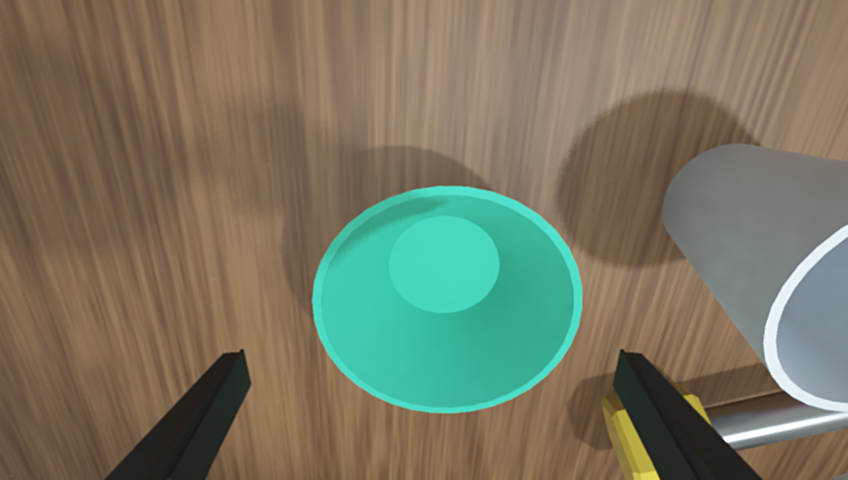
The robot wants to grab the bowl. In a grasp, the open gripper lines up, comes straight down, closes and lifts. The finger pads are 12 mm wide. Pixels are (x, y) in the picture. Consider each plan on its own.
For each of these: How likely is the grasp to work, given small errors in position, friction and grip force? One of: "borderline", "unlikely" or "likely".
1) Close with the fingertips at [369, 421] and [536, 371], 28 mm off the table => unlikely
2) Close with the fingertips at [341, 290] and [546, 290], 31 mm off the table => unlikely
